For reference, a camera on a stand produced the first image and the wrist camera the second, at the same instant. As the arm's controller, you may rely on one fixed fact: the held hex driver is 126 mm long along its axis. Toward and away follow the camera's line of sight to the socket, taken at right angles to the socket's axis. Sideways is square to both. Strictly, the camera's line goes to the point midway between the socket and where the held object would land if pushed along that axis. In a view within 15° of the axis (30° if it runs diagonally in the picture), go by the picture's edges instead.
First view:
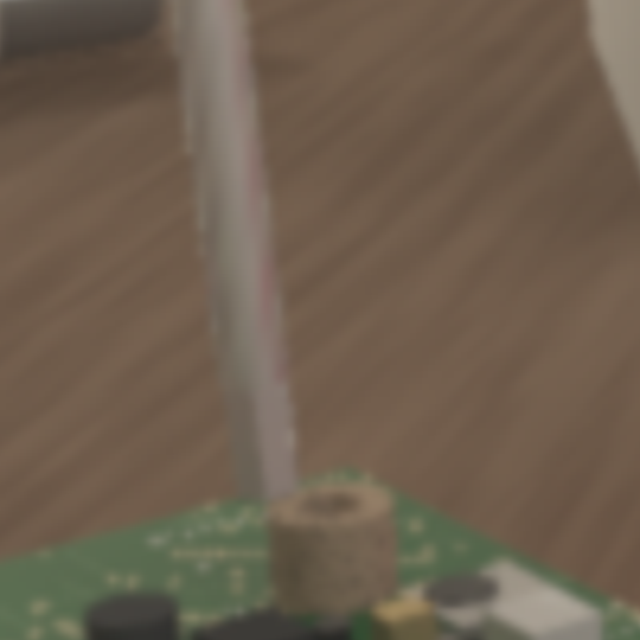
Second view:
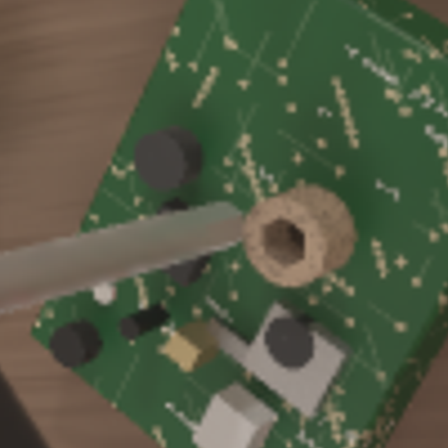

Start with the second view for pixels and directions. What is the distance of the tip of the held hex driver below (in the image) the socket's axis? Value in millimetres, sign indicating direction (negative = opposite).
-4.5
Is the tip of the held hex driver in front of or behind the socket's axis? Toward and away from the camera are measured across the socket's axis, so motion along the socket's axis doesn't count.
behind
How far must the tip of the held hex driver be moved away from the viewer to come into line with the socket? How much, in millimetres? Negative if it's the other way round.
-4.3
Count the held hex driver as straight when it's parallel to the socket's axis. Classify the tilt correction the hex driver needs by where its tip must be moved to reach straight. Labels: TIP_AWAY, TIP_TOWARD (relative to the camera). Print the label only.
TIP_TOWARD
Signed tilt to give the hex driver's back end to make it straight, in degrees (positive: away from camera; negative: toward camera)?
+3°
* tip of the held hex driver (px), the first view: (269, 495)
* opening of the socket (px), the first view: (329, 504)
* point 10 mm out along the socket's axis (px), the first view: (323, 394)
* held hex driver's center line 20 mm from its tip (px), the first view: (240, 266)
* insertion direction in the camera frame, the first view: [0.01, 0.98, 0.19]
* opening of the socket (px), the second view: (283, 242)
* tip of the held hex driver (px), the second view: (227, 223)
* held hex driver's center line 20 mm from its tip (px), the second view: (142, 246)
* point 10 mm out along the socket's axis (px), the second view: (243, 260)
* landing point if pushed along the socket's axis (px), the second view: (238, 219)
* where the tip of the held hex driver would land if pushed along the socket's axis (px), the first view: (271, 525)
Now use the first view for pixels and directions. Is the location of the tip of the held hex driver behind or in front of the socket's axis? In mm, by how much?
in front, 3.8 mm
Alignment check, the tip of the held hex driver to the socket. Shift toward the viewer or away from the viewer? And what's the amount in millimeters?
away, 3.8 mm
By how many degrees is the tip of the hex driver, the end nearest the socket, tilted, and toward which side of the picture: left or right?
3° to the right
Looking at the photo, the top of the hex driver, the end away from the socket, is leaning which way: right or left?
left
